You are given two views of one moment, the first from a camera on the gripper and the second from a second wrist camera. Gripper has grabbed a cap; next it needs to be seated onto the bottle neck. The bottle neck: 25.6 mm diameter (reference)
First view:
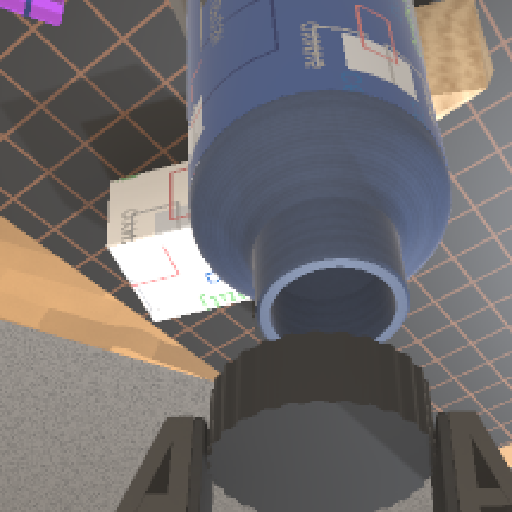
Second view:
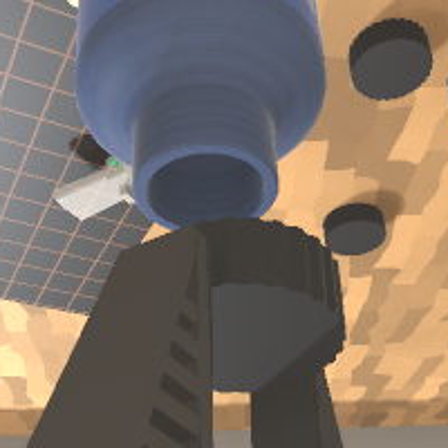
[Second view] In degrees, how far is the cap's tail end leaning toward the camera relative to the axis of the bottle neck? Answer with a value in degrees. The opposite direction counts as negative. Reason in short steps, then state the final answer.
If it were straight, the cap would be seen about 58° from end-on
It's seen about 55° from end-on
Its tail end leans 58 - 55 = 3° toward the camera, so its leading end points away from the camera
So: 3

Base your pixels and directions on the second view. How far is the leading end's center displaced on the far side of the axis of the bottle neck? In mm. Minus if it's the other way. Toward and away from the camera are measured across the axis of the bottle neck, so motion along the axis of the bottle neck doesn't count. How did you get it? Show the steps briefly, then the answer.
The second view: leading end at [236, 282], bottle neck at [206, 193]
The first view: leading end at [320, 402], bottle neck at [333, 313]
Let g be the gap along the axis, d the offset away from the second view's camera, and s the offset to the right in the second view
s ≈ 4.2 mm
In the second view it looks 13.7 mm out along the axis: 0.79 g + 0.62 d - 0.01 s = 13.7
In the first view it looks -3.5 mm across the axis (right is positive): 0.84 d + 0.54 s = -3.5
Solving: g = 22.8 mm, d = -6.9 mm
So: -6.9

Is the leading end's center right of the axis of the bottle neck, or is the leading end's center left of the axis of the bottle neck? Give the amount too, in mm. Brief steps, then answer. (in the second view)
Leading end at [236, 282], bottle neck at [206, 193]
Gap along the axis ≈ 22.8 mm
Pushed straight on, it lands at [229, 166]
Its miss has a component of 24.5 px right
Scale that way ≈ 5.86 px/mm
Offset = 24.5 / 5.86 = 4.2 mm
So: Right, 4.2 mm
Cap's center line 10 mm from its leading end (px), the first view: [321, 460]
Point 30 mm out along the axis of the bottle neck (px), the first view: [352, 466]
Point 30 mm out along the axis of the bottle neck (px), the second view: [213, 346]
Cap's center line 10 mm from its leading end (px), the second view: [238, 338]
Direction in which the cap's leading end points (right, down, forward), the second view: [-0.02, -0.87, 0.50]
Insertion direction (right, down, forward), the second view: [-0.05, -0.89, 0.45]
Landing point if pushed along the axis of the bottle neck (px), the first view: [307, 285]

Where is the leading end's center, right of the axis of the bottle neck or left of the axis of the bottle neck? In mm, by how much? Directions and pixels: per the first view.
Left, 3.6 mm

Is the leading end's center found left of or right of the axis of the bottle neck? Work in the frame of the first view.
Left
